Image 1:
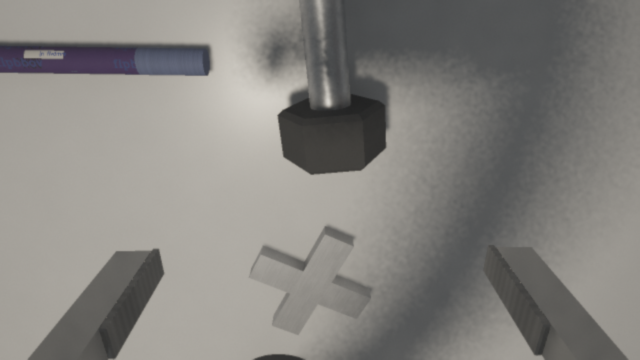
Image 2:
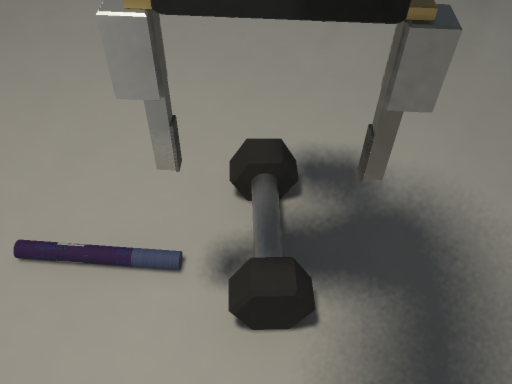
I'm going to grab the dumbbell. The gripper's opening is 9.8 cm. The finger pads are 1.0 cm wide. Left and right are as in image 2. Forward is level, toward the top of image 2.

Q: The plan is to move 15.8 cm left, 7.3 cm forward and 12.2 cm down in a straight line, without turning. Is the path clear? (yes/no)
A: yes
